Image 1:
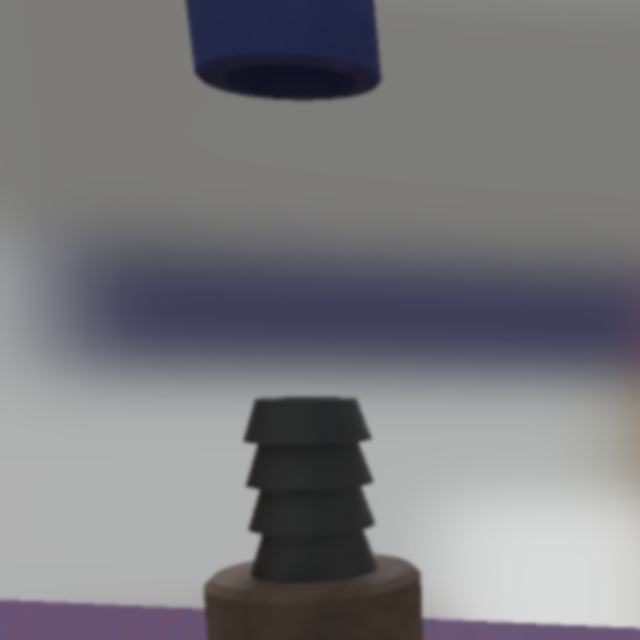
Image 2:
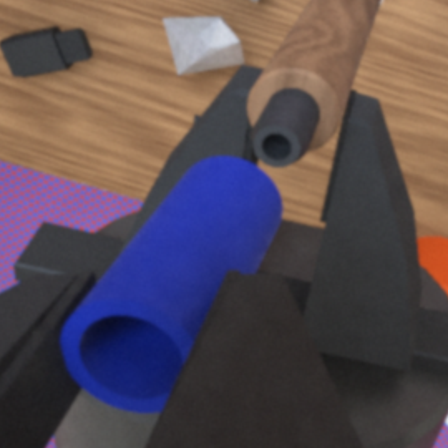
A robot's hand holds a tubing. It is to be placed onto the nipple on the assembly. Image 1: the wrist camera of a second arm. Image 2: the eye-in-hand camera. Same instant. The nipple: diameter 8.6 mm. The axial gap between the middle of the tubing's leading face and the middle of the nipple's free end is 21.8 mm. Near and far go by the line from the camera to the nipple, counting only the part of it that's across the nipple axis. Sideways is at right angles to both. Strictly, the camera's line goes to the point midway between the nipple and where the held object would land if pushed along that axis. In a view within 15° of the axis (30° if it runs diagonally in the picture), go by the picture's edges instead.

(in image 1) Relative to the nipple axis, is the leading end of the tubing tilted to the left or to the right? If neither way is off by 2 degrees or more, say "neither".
right

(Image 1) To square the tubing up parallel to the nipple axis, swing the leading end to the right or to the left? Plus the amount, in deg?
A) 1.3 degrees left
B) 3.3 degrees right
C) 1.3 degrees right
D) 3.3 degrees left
D

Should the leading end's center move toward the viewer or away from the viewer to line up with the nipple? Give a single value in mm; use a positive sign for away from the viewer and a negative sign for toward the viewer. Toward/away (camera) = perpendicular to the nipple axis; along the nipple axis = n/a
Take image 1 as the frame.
-3.4

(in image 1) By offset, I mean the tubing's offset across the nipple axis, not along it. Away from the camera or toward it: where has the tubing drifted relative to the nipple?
Away from it
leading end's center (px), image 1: (291, 81)
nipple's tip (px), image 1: (306, 398)
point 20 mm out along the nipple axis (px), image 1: (291, 98)
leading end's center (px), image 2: (231, 202)
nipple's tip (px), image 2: (276, 146)
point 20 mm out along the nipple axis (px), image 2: (241, 219)
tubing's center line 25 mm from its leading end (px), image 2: (139, 345)
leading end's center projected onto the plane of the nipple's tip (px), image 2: (272, 125)
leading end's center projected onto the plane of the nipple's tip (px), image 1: (307, 396)

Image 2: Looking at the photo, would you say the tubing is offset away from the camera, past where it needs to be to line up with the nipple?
No

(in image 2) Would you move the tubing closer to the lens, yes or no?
No

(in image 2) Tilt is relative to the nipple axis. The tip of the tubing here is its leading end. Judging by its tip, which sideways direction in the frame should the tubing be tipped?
Left
